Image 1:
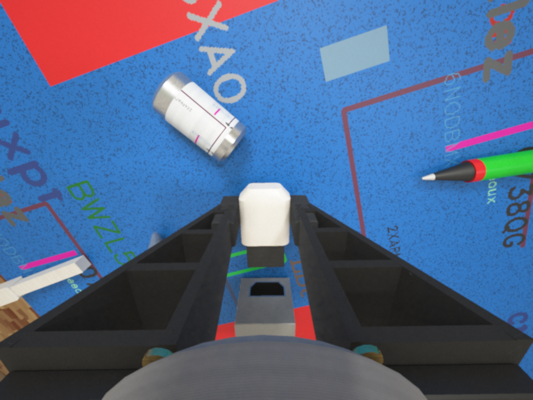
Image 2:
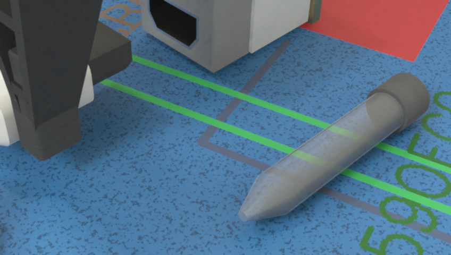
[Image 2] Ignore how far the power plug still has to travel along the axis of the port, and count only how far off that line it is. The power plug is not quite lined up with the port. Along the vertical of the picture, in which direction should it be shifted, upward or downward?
Downward
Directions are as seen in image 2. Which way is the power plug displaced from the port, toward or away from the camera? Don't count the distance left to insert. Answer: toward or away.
toward
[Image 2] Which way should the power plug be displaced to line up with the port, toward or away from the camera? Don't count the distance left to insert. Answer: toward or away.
away
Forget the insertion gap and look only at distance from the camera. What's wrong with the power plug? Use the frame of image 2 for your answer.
Too close to the camera.
